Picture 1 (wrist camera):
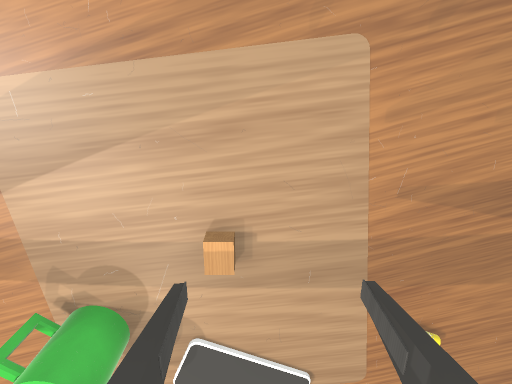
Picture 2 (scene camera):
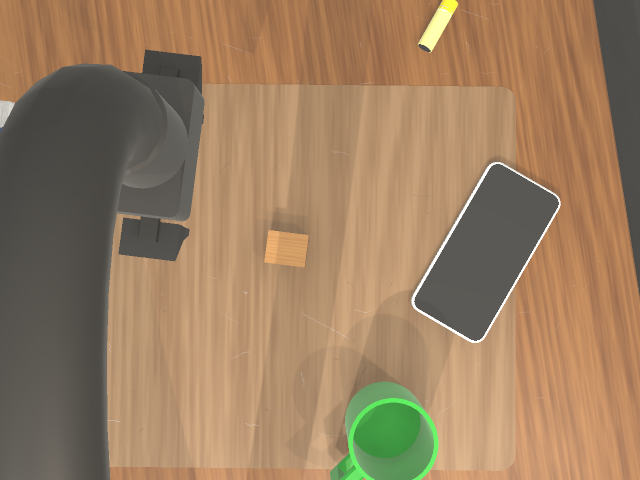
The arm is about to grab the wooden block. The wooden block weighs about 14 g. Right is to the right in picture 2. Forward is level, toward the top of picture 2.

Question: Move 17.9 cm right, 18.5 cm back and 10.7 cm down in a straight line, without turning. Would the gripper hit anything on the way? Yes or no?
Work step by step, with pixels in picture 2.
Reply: Path of the gripper's tip: (189, 175) to (424, 410)
Height above the table: 15.9 cm to 5.2 cm
After 20.1 cm, a finger hits the mug at (367, 407).
Answer: Yes
